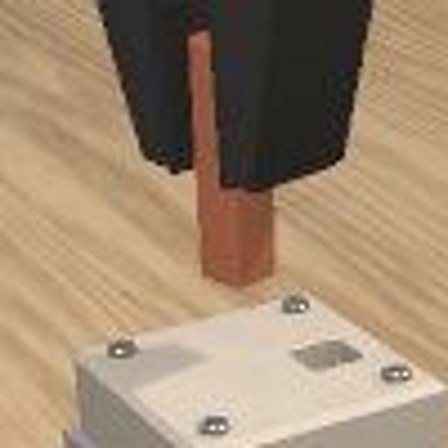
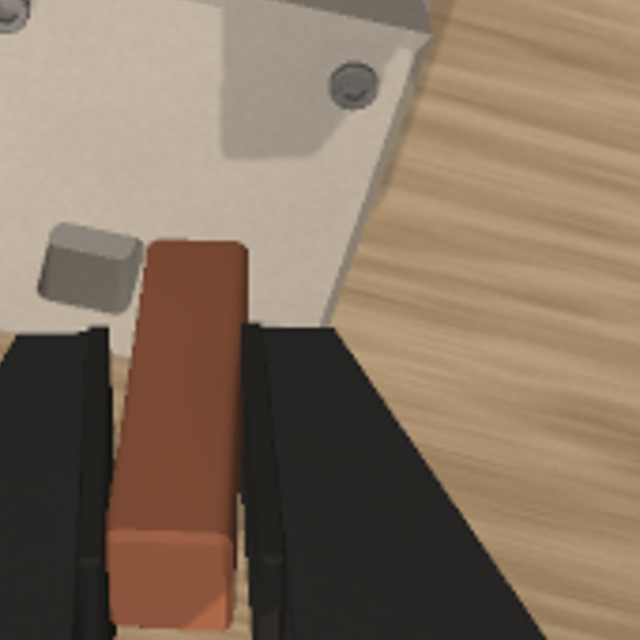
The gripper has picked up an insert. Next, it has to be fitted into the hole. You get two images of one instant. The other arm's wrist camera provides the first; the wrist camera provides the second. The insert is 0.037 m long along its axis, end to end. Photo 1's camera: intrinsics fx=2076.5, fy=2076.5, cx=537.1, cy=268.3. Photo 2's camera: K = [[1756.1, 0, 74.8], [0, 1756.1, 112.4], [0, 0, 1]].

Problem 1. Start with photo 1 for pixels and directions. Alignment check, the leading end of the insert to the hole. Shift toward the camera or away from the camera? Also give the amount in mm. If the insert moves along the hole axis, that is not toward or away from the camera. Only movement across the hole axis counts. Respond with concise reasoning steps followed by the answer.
Photo 1: tip at (238, 275), hole at (325, 354)
Photo 2: tip at (198, 279), hole at (91, 269)
Let g be the gap along the axis, d the offset away from photo 1's camera, and s the offset to the right in photo 1
s ≈ -12.0 mm
In photo 1 it looks 12.2 mm out along the axis: 0.91 g + 0.42 d + 0.01 s = 12.2
In photo 2 it looks 9.0 mm across the axis (right is positive): 0.82 d - 0.57 s = 9.0
Solving: g = 12.3 mm, d = 2.6 mm
So: Toward, 2.6 mm

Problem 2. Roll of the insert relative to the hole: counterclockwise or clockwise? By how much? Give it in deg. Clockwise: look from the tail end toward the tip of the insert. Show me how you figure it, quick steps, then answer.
Across its tip, its midline runs from (219, 283) to (257, 267)
Matched to the hole, that would run from (216, 280) to (261, 269)
So it's rolled about 15° counterclockwise
So: Counterclockwise, 15 degrees
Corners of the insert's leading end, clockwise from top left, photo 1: (202, 275), (240, 259), (275, 274), (237, 290)
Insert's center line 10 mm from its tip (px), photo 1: (236, 212)
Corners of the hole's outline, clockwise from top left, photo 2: (54, 220), (148, 241), (126, 317), (35, 298)
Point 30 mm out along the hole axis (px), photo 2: (72, 487)
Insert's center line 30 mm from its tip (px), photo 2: (175, 518)
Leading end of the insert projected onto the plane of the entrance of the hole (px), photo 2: (197, 202)
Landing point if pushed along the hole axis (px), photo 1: (244, 352)

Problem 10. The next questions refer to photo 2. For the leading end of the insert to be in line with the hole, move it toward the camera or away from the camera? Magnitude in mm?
Away, 7.8 mm

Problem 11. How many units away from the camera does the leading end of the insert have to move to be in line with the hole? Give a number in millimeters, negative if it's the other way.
7.8

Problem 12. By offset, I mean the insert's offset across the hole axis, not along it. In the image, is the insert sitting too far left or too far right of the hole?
Right

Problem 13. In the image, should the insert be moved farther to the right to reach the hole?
No
